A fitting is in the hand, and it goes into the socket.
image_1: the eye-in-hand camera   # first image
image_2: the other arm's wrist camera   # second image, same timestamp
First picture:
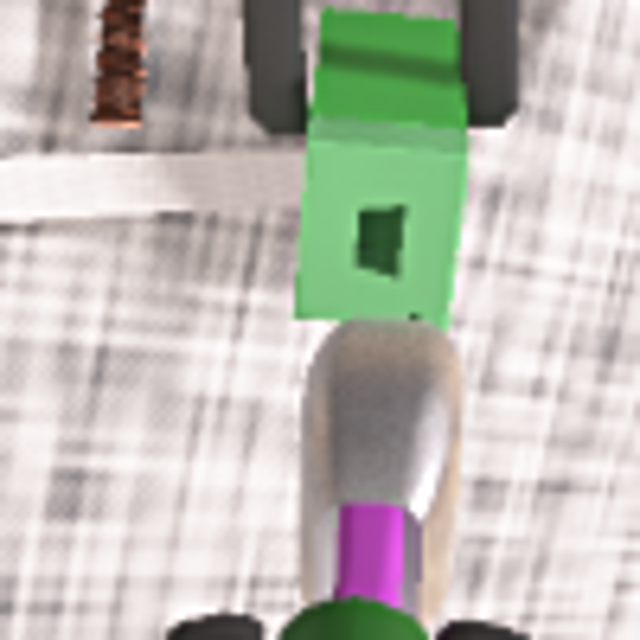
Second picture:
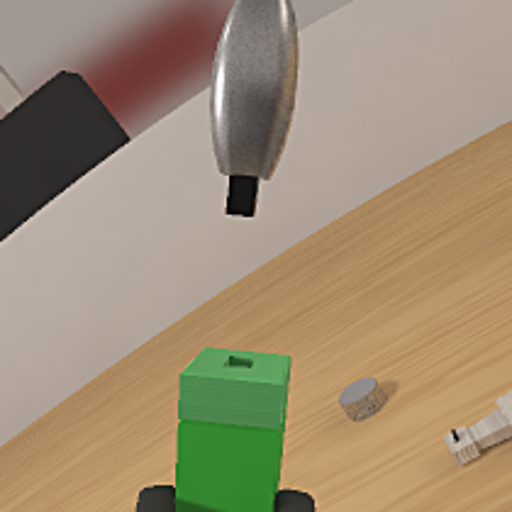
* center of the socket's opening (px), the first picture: (379, 240)
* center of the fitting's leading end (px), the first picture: (394, 350)
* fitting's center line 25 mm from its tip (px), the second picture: (263, 27)
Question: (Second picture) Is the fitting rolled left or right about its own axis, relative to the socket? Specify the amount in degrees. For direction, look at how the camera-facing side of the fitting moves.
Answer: right, 4°
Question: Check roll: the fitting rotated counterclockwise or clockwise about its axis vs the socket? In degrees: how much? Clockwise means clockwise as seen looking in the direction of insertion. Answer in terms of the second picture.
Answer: counterclockwise, 4°
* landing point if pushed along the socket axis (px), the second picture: (231, 361)
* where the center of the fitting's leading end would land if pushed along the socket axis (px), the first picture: (394, 241)
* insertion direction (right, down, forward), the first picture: [0.03, -0.61, 0.79]
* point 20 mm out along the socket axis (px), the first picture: (378, 353)
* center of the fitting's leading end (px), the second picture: (240, 215)
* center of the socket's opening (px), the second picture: (239, 362)
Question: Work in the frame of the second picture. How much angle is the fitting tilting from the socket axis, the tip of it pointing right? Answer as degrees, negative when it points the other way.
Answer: -3
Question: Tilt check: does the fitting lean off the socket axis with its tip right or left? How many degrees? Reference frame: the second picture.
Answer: left, 3°
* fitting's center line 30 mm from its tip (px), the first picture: (367, 590)
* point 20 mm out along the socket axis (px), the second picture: (250, 210)
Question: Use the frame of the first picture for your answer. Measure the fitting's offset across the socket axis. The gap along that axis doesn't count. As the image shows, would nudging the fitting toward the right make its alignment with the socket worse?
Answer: Yes
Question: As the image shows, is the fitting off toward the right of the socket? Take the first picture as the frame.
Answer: Yes
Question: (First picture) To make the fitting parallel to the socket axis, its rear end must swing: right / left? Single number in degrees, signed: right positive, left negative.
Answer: 3
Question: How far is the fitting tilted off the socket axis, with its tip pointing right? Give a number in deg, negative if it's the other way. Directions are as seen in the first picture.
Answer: 3
